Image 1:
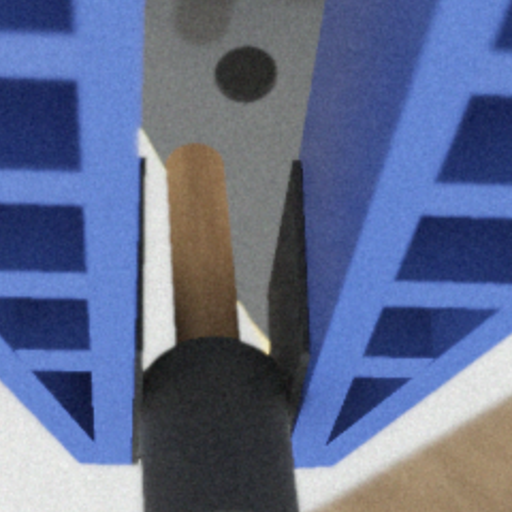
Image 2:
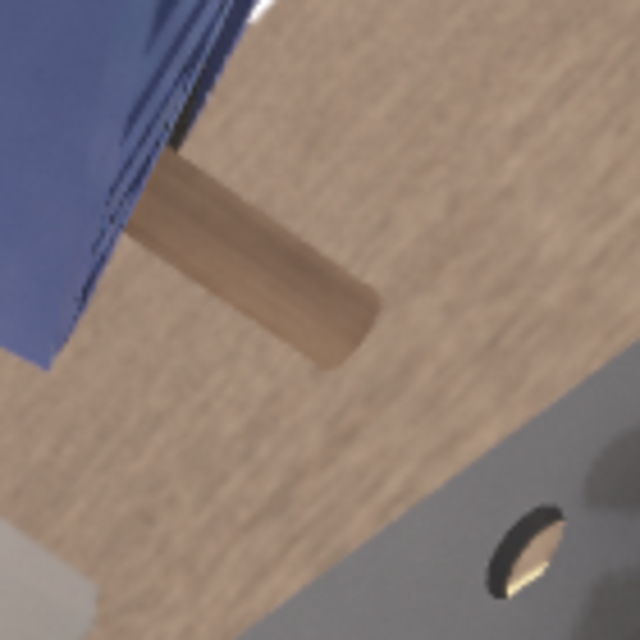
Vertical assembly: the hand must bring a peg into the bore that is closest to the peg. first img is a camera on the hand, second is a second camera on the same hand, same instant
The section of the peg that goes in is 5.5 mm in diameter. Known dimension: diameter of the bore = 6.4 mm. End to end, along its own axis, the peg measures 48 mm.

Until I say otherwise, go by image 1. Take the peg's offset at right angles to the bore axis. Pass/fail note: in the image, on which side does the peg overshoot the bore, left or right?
Left
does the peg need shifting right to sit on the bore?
yes
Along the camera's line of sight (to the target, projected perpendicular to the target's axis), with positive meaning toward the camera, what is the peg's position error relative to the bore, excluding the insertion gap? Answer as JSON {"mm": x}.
{"mm": -0.6}
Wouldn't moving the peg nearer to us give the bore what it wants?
Yes
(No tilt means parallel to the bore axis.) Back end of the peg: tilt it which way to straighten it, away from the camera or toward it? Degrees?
Toward the camera, 2°
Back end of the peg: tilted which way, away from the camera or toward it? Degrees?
Away from the camera, 2°
